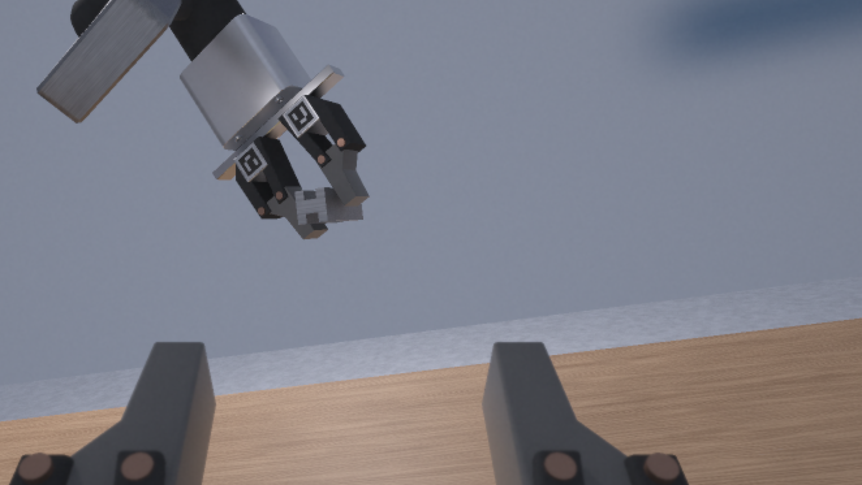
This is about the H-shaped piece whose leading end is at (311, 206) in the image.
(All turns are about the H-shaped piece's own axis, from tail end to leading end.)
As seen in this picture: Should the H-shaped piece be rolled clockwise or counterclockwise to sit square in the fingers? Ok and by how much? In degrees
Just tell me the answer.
29° counterclockwise

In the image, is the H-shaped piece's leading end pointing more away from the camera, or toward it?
Toward

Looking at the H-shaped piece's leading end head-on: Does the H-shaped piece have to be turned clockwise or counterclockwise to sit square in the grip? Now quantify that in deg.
29° counterclockwise

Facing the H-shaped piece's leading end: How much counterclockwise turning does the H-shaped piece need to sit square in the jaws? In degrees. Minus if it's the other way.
29
